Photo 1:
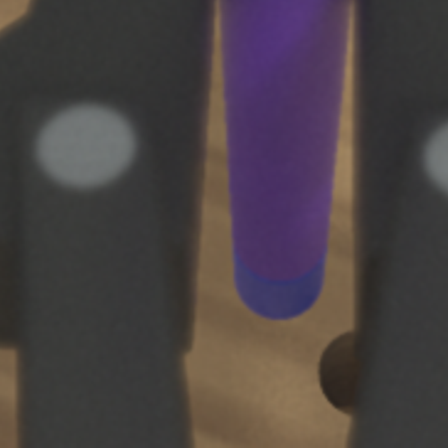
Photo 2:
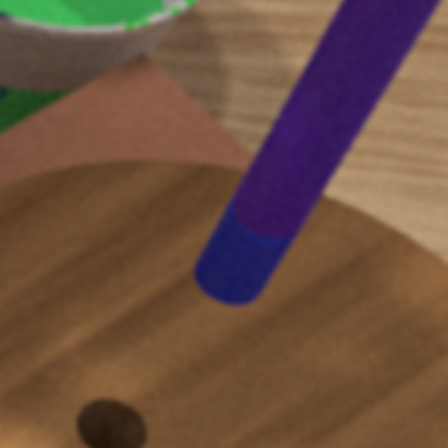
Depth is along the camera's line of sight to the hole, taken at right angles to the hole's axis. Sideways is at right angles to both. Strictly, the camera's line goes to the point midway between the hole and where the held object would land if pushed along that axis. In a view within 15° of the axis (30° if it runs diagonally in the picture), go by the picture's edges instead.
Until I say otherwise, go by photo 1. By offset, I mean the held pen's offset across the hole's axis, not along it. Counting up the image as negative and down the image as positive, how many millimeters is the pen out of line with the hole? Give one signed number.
-3.1 mm
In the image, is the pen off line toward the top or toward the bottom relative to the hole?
Toward the top
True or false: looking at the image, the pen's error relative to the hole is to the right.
False
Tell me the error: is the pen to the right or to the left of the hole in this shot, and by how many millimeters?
To the left, 8.8 millimeters
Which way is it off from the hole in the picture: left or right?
Left
